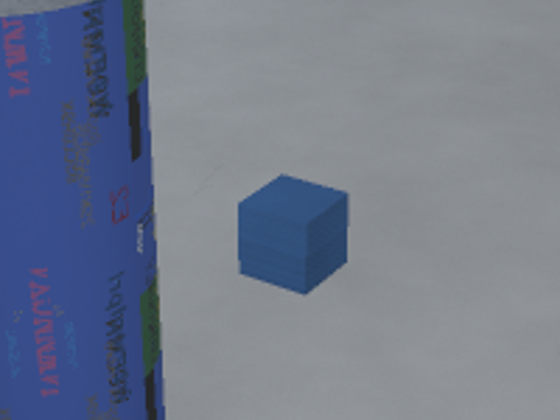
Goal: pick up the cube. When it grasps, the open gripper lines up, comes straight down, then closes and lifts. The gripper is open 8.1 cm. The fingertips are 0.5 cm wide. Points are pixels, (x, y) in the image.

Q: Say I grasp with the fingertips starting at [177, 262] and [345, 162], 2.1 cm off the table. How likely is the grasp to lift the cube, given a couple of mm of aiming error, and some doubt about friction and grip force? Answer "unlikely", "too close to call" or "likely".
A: too close to call
